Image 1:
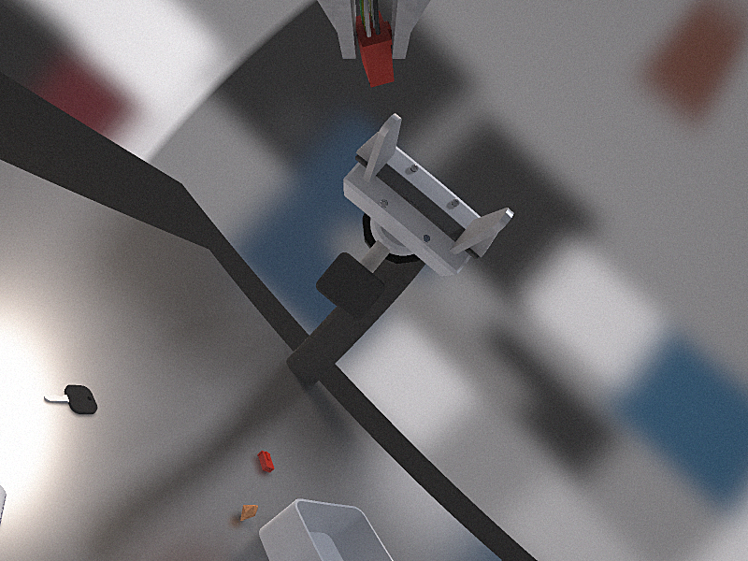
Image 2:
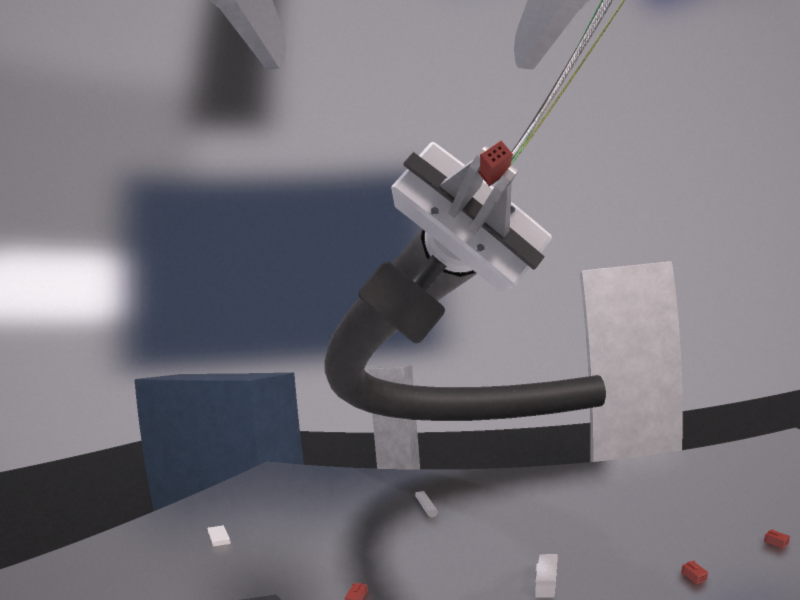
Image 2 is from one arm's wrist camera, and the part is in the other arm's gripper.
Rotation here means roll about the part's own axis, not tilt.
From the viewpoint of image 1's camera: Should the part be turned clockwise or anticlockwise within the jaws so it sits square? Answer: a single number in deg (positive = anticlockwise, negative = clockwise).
-15

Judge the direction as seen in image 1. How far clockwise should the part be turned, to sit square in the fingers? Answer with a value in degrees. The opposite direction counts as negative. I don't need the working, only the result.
15

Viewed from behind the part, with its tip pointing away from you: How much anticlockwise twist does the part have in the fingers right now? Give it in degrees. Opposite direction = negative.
15

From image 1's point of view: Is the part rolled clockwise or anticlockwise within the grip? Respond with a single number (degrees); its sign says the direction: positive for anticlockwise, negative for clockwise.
15
